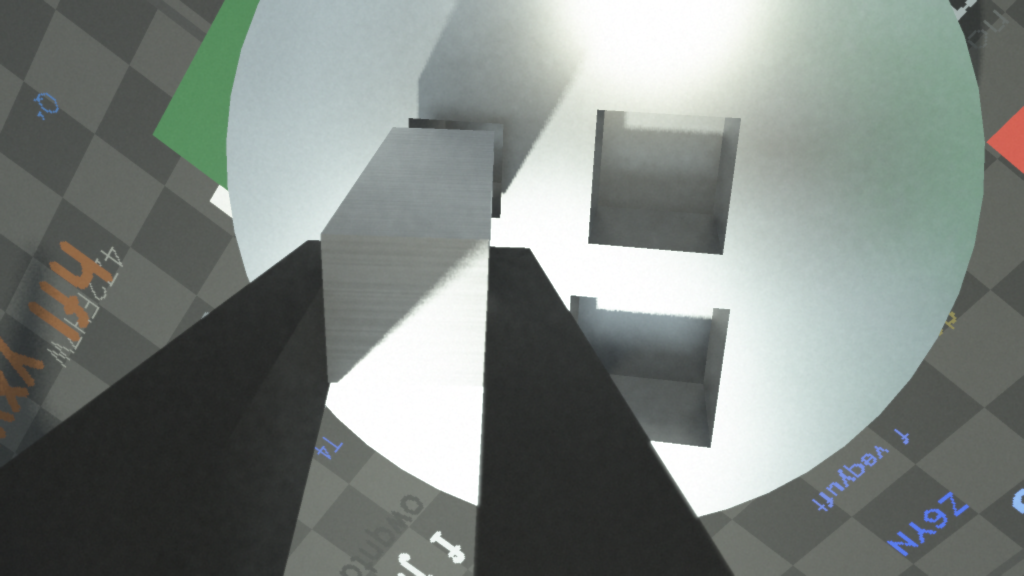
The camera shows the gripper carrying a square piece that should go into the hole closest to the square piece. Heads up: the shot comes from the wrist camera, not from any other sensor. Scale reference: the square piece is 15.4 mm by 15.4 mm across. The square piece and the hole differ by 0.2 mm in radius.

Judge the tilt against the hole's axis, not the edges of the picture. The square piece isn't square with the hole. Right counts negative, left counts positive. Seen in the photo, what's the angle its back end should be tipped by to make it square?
10°
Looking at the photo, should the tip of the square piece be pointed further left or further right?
It should be pointed further right.
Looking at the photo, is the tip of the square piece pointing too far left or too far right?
It's pointing too far left.
